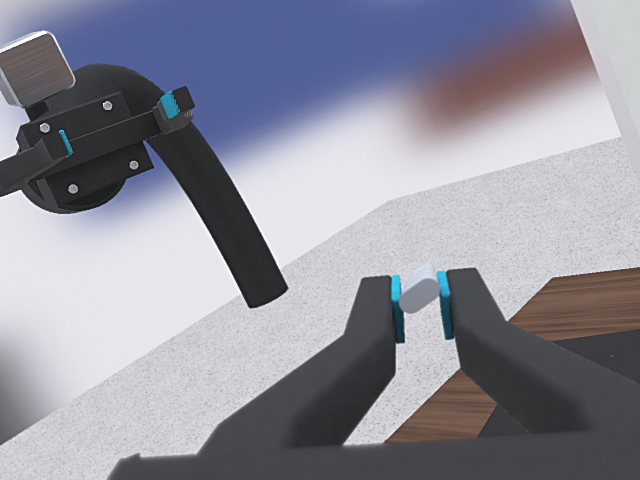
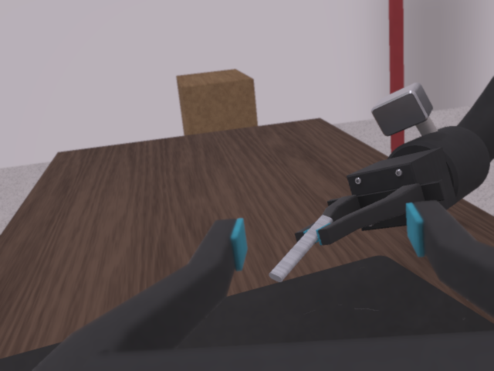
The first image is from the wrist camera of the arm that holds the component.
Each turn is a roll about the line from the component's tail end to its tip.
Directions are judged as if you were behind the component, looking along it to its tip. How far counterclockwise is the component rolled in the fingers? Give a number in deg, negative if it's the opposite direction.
30

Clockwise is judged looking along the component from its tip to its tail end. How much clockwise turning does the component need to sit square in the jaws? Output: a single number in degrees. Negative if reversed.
-30

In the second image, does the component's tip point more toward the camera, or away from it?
Toward

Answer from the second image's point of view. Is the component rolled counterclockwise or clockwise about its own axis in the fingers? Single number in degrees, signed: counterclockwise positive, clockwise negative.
-30

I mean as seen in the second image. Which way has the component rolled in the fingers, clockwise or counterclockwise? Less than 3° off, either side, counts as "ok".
Clockwise
